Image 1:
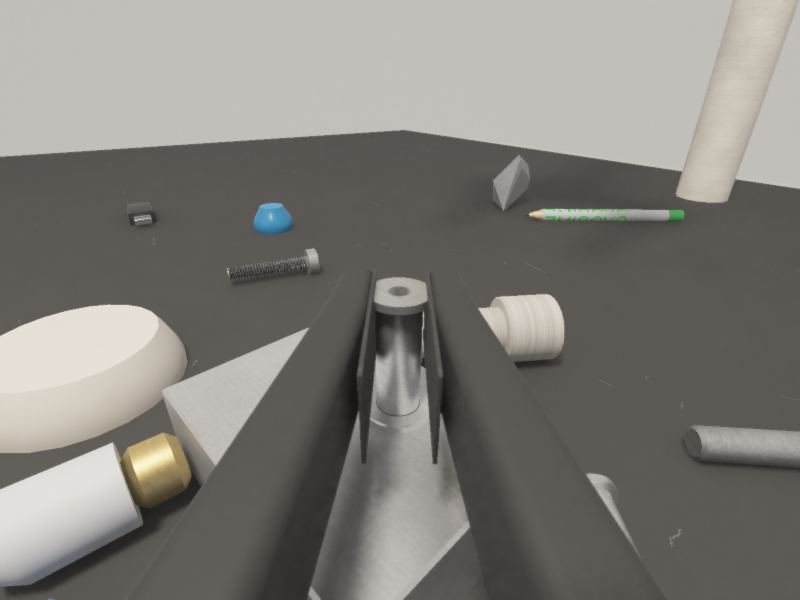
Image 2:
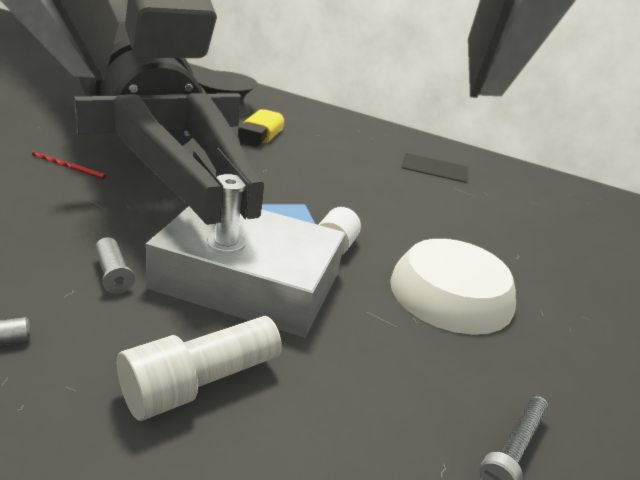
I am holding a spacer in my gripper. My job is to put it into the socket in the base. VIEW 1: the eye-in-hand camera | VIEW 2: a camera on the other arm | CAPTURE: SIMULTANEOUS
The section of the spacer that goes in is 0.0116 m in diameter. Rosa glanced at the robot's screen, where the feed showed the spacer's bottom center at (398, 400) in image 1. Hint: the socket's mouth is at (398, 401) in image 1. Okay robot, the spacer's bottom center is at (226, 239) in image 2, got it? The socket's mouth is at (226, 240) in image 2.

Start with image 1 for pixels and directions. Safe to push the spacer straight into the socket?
Yes. It's lined up and straight, so guide it straight in.
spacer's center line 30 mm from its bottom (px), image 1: (399, 302)
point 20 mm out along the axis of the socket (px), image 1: (398, 338)
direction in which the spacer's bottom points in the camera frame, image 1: [-0.01, 0.89, 0.46]
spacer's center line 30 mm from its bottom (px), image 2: (230, 187)
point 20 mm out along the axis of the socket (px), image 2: (228, 205)
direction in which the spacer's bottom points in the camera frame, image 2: [-0.14, 0.85, 0.51]
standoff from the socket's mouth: 0.2 mm
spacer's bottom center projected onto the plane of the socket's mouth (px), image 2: (226, 240)
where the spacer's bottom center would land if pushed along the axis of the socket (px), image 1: (398, 400)
